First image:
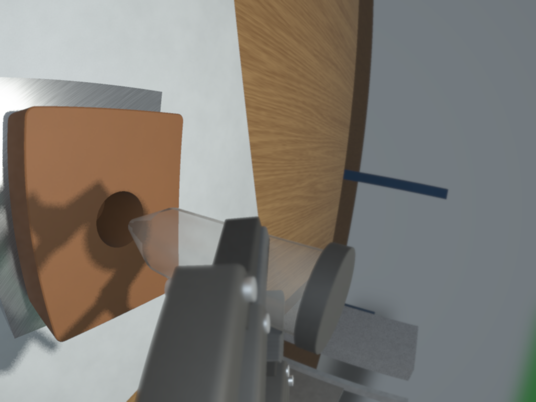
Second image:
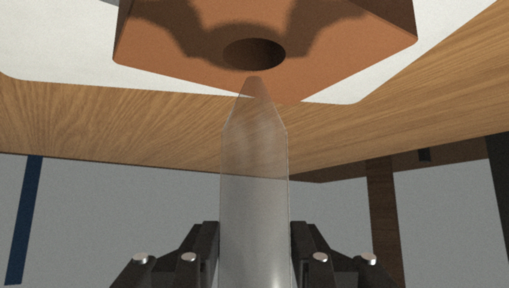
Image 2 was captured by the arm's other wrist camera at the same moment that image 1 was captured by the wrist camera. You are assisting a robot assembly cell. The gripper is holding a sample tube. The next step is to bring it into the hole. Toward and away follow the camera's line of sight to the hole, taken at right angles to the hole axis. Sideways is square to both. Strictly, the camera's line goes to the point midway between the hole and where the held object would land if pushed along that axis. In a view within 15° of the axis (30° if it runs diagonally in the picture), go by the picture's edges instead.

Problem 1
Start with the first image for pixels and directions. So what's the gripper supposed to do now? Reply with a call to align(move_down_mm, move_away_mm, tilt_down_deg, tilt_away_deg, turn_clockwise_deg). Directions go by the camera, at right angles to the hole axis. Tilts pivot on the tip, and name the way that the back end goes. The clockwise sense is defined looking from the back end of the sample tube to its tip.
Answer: align(-0.1, -0.1, 0, 0, 0)
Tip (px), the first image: [134, 225]
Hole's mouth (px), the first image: [121, 219]
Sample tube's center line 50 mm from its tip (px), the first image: [212, 258]
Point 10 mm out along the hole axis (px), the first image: [131, 224]
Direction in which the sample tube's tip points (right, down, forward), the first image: [-0.86, -0.20, 0.47]
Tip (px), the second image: [254, 79]
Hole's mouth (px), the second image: [254, 56]
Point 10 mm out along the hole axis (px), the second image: [254, 75]
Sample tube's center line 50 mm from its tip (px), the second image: [254, 188]
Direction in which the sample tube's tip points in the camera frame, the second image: [0.00, -0.97, 0.25]
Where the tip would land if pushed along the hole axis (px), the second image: [254, 56]
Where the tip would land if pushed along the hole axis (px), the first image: [121, 220]
